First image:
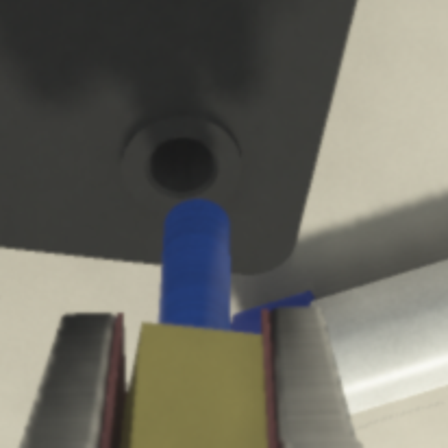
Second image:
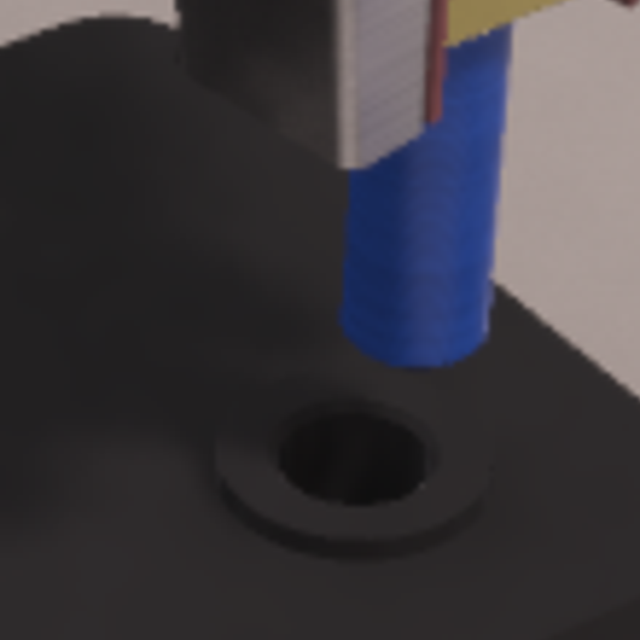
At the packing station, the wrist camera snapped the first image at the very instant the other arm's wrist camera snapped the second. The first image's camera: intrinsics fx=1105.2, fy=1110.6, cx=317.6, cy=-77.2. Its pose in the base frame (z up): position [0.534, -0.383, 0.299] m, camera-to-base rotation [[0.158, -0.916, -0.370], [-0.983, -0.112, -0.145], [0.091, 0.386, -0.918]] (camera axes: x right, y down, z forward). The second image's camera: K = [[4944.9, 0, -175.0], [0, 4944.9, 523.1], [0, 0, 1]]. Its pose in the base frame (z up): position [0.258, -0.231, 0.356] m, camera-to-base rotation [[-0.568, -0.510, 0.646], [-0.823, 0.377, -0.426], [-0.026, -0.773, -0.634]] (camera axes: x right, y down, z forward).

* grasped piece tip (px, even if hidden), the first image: (197, 222)
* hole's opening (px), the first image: (181, 167)
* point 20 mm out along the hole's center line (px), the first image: (178, 260)
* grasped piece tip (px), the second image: (414, 328)
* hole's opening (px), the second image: (354, 451)
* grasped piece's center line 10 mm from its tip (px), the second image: (423, 196)
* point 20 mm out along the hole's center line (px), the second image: (368, 188)
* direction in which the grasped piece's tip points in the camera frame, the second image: [0.02, 0.76, 0.65]
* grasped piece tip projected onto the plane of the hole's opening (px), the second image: (406, 452)
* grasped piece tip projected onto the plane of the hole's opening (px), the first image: (197, 180)
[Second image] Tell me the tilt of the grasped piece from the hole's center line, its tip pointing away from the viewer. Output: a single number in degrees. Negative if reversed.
1.1
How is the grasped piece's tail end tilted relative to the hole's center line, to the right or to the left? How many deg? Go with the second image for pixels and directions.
right, 0.5°
